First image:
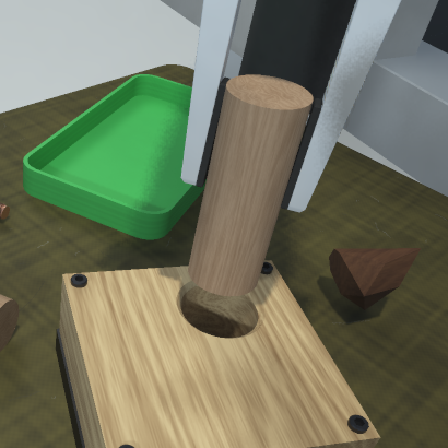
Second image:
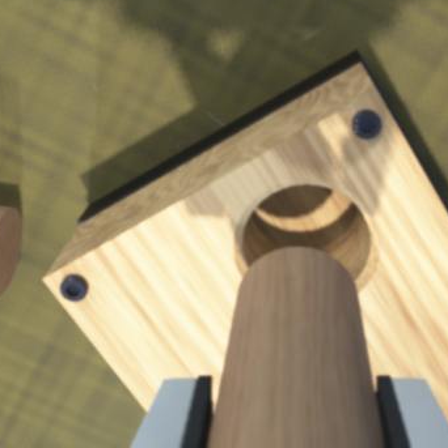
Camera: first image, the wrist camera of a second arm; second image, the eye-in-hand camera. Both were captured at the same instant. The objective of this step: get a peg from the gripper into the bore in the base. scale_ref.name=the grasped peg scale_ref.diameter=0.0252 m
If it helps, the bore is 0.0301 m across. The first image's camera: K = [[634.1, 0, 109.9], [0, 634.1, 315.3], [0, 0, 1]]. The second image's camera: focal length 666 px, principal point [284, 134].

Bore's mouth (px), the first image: [220, 306]
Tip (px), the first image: [222, 273]
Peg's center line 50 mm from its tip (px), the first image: [255, 145]
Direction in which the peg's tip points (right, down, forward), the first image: [-0.09, 0.75, 0.66]
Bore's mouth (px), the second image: [306, 248]
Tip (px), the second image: [297, 303]
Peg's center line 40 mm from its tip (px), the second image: [296, 438]
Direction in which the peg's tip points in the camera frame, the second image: [0.02, -0.25, 0.97]
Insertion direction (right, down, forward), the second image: [0.00, -0.29, 0.96]
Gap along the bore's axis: 17.9 mm
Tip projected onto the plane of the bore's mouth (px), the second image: [296, 261]
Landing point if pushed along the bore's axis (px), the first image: [212, 310]
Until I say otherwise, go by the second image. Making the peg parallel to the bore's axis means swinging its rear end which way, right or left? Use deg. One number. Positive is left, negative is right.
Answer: -1
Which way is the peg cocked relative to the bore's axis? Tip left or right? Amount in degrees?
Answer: Right, 1 degree
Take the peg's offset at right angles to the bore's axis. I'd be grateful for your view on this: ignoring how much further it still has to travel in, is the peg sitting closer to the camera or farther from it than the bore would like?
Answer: farther
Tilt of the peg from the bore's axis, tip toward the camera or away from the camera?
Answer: Away
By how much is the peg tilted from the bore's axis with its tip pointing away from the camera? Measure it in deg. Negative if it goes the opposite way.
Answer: 2
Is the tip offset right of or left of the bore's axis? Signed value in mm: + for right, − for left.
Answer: -2.6
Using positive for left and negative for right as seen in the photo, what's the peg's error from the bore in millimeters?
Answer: +2.6 mm
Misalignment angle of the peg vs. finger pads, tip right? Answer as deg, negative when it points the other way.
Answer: 1
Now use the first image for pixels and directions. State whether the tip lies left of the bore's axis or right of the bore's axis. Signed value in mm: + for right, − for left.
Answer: -2.5
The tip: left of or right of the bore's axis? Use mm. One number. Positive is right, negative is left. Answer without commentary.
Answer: -2.5
